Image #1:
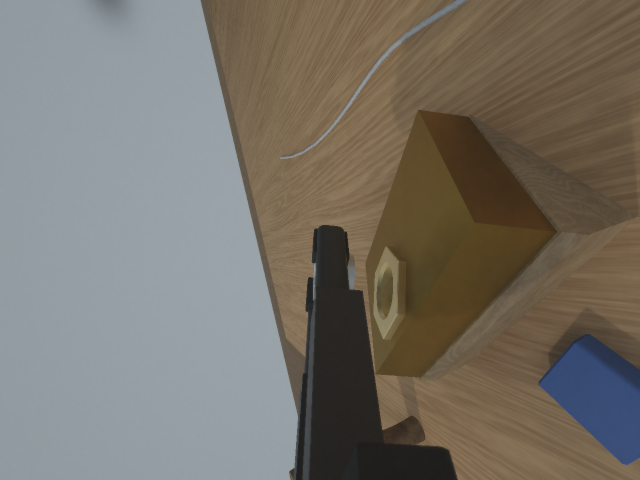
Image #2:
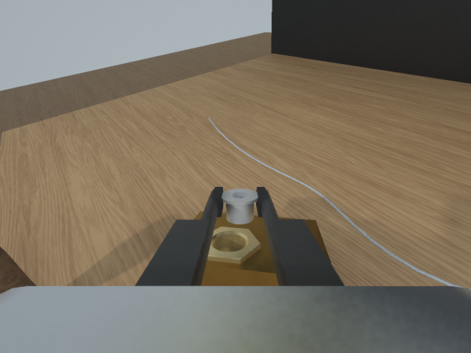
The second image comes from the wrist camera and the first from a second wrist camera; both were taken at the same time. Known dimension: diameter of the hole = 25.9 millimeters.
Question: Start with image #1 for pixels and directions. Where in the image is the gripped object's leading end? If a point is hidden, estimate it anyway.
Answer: (351, 274)
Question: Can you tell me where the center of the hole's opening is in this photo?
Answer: (384, 290)
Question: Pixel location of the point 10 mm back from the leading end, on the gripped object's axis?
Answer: (331, 273)
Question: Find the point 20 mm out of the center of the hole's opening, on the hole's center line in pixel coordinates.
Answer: (346, 286)
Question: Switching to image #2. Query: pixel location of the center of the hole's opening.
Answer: (229, 240)
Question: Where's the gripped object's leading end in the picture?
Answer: (240, 217)
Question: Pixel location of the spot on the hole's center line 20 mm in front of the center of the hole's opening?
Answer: (229, 216)
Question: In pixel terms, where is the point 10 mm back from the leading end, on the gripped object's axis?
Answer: (239, 205)
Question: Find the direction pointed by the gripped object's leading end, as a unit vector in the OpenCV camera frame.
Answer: [0.01, 0.96, 0.28]
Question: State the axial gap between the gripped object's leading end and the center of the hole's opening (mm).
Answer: 19
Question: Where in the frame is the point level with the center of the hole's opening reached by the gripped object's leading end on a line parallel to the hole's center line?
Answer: (240, 240)
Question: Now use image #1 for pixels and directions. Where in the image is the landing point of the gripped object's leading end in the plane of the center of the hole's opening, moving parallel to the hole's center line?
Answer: (387, 278)
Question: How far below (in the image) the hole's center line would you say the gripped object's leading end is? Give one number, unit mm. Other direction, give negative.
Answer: -6
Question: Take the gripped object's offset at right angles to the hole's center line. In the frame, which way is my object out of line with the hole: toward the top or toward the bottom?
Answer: top
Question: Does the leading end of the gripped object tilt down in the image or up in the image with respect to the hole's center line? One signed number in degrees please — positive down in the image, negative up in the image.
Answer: -2
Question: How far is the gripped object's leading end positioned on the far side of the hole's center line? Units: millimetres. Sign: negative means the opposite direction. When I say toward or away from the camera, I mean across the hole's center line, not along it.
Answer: -5
